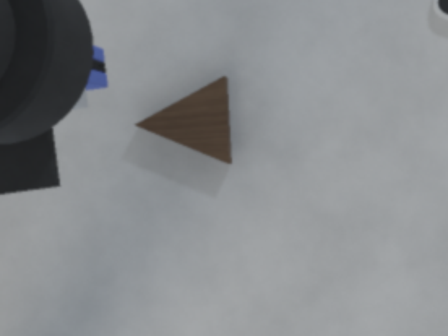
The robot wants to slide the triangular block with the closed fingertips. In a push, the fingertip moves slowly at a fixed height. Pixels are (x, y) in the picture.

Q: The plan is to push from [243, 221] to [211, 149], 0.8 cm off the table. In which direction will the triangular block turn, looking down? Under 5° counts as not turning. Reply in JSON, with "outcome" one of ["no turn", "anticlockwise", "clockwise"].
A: {"outcome": "anticlockwise"}
